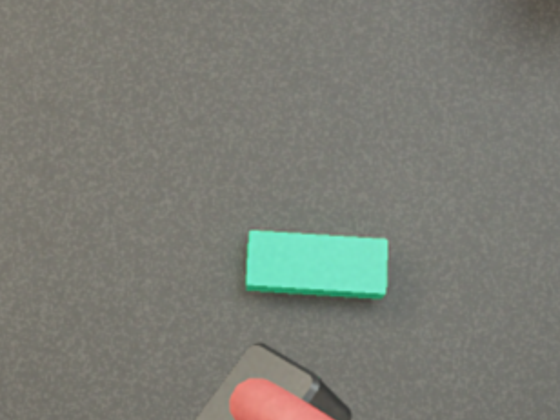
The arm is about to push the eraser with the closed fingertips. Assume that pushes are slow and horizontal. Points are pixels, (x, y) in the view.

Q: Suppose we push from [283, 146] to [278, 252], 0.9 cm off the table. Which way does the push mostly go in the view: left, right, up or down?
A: down

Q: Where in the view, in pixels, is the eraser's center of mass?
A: [316, 265]

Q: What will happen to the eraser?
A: It slides, and turns counterclockwise by about 25° (seen from above).
